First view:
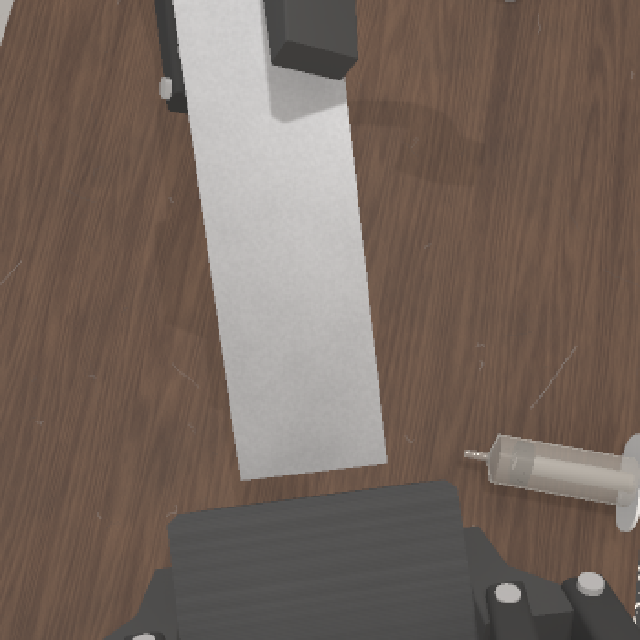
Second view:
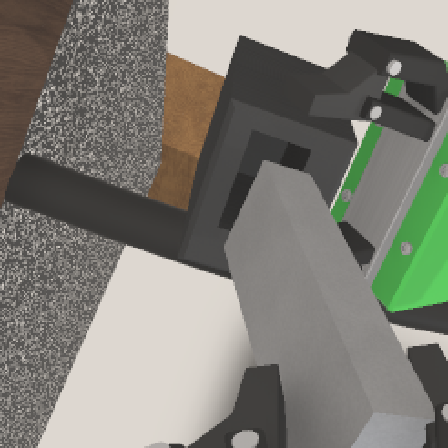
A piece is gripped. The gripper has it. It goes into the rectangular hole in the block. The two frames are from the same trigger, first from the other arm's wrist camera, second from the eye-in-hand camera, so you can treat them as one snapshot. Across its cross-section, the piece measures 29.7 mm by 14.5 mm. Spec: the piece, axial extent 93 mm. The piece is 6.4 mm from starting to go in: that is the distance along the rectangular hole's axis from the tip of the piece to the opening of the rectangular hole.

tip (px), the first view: [315, 465]
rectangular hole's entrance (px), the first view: [334, 493]
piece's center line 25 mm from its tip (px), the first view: [300, 346]
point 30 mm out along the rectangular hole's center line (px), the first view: [316, 355]
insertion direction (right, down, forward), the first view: [0.13, 0.99, -0.07]
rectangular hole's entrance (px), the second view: [263, 189]
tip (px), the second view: [266, 211]
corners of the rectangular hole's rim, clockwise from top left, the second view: [252, 129], [311, 150], [273, 243], [217, 227]
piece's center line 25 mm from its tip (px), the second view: [286, 261]
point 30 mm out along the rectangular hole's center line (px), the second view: [263, 240]
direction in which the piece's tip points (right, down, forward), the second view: [-0.33, -0.56, 0.76]
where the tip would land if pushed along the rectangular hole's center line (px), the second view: [266, 201]
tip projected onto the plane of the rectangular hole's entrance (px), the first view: [319, 495]
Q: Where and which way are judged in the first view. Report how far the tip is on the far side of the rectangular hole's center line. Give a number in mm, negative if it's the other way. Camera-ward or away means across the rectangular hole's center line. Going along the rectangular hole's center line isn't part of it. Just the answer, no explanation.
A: -2.1
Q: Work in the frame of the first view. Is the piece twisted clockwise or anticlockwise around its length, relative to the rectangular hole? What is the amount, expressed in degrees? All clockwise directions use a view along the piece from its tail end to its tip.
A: 4° clockwise
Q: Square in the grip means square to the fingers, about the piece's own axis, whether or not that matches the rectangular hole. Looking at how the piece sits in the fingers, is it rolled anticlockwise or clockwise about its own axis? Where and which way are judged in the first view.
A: clockwise
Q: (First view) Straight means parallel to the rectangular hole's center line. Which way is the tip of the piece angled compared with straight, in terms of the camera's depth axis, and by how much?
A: Away from the camera, 12°
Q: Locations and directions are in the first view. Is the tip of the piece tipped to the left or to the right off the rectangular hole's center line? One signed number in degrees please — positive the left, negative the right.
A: 0
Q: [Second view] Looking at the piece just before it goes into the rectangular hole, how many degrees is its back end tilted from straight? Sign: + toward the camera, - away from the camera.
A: -4°
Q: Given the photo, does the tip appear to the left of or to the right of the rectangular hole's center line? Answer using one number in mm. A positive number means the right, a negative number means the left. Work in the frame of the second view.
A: 0.9
